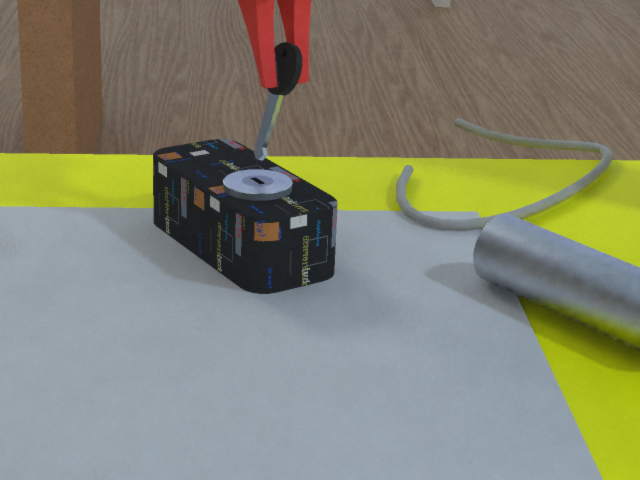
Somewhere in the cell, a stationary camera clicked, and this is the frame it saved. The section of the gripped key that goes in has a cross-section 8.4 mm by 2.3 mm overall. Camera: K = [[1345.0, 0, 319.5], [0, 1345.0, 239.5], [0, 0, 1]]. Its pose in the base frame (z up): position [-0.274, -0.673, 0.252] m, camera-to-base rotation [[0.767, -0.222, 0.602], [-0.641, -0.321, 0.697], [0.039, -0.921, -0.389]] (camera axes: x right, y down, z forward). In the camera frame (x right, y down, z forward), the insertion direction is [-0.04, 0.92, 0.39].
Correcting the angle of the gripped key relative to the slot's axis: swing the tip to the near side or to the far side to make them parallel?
Far side

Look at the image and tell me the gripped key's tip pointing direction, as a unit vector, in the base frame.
[-0.35, -0.07, -0.93]

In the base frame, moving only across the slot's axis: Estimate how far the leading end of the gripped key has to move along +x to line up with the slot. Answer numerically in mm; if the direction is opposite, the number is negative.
-6.1

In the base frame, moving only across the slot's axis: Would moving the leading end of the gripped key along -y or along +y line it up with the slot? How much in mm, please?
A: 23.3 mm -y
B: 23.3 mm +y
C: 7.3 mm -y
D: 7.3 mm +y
C

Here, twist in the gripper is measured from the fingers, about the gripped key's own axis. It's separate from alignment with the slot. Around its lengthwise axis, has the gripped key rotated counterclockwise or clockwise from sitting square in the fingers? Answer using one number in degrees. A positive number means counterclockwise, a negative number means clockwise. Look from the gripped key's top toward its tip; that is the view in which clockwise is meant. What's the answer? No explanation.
1

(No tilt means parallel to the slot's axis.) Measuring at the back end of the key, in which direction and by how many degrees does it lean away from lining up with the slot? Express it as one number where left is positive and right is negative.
-14°

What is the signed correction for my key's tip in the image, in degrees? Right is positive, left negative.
14°

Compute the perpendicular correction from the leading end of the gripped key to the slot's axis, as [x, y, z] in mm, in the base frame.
[-6.1, -7.3, 0.0]

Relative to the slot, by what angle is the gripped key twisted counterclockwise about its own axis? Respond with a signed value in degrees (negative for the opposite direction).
0

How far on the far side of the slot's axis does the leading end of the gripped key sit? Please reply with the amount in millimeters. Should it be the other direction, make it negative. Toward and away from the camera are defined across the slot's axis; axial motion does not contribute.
9.5

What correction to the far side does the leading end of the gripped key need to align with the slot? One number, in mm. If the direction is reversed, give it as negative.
-9.5

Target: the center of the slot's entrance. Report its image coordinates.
(257,180)

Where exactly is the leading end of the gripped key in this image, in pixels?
(259,159)

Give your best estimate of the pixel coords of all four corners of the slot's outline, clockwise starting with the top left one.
(249,178), (255,177), (265,183), (260,184)

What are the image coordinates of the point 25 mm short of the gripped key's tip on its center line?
(273,106)

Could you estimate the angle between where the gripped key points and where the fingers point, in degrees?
22

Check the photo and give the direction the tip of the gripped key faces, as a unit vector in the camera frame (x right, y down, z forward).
[-0.26, 0.96, 0.10]

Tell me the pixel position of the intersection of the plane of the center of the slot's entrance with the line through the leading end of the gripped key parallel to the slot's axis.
(258,173)

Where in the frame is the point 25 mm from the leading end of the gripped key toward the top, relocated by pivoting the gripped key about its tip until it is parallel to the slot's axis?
(260,107)

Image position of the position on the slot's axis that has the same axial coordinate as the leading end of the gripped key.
(258,166)
